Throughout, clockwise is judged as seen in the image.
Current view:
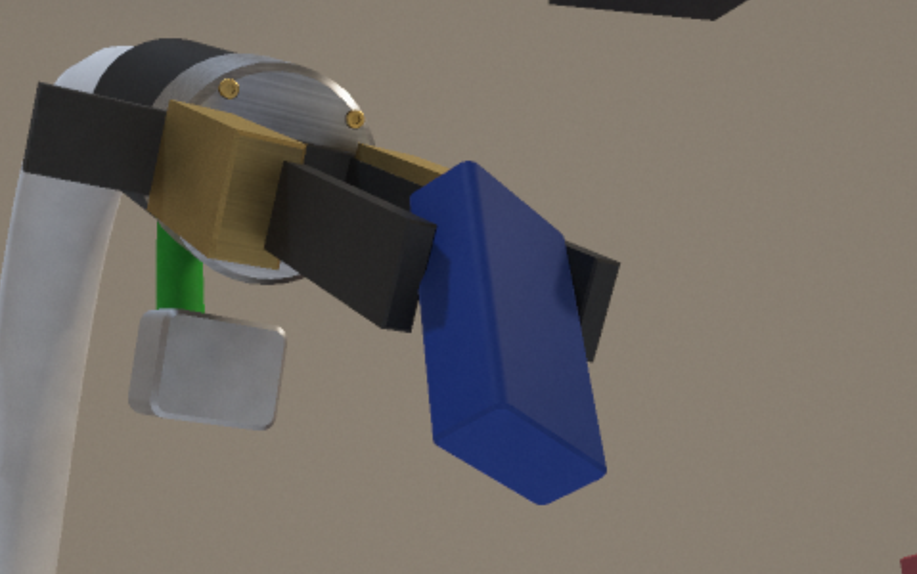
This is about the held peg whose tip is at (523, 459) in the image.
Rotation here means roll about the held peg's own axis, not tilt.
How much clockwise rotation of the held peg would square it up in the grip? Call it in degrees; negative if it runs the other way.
-24

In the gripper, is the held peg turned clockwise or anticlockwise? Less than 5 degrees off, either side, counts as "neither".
Clockwise
